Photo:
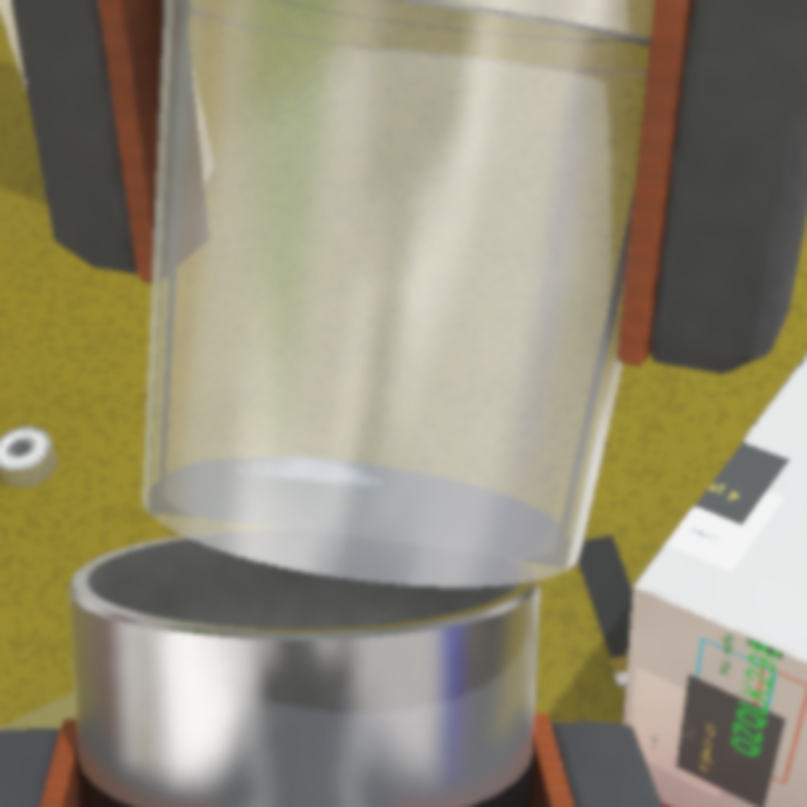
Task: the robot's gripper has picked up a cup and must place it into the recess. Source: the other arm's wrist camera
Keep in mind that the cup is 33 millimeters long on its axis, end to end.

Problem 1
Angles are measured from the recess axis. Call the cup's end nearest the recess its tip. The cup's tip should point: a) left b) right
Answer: b
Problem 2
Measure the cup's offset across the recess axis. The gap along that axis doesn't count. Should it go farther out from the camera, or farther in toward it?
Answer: Farther out from the camera, 11.6 mm.
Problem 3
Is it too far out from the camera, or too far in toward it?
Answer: Too far in toward the camera, 11.6 mm.
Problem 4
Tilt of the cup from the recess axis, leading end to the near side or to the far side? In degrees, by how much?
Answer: far side, 3°
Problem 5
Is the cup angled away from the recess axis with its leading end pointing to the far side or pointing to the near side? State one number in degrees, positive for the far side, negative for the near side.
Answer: 3
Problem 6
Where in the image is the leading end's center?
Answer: (361,518)
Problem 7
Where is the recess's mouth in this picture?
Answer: (304,571)
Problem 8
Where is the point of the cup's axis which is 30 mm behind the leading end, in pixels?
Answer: (424,46)
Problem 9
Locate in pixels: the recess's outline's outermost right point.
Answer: (518,570)
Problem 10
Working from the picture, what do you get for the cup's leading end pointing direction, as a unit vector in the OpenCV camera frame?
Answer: [-0.12, 0.93, 0.34]
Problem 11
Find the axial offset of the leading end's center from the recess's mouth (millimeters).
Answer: 6.4 mm
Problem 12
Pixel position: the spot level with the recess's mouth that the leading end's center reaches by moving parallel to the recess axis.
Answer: (361,608)
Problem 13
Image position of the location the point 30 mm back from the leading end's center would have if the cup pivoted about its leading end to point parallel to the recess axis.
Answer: (361,45)
